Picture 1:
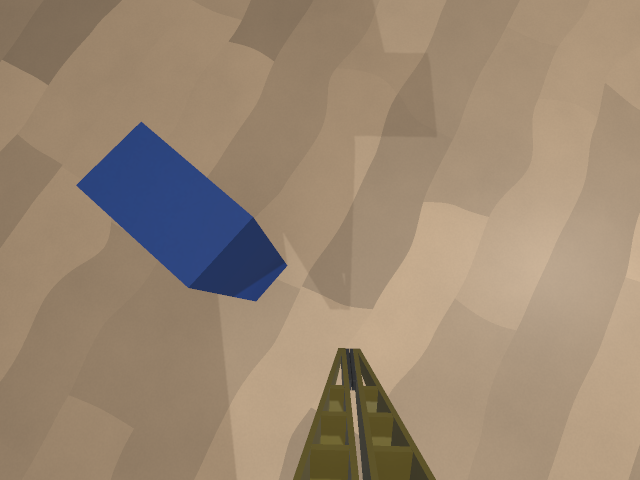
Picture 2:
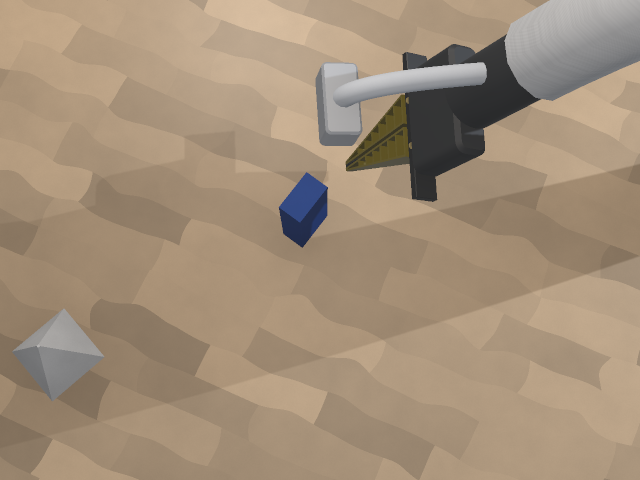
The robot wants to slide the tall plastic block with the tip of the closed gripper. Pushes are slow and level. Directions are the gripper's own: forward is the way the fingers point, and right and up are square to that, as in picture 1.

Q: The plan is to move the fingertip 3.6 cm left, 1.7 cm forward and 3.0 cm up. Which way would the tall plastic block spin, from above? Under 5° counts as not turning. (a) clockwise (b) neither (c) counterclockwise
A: c
